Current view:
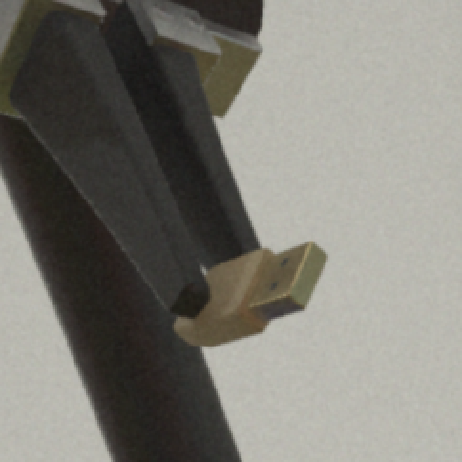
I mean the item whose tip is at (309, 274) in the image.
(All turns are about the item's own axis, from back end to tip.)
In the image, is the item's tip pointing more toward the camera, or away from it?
toward

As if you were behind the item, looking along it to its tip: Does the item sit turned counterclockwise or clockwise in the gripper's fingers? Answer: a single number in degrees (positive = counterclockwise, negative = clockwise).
29.7

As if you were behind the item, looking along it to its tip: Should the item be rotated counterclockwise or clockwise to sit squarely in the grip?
clockwise

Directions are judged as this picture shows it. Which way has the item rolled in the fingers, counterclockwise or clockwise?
clockwise

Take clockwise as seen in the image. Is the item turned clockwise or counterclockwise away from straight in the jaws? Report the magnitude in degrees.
29.7° clockwise
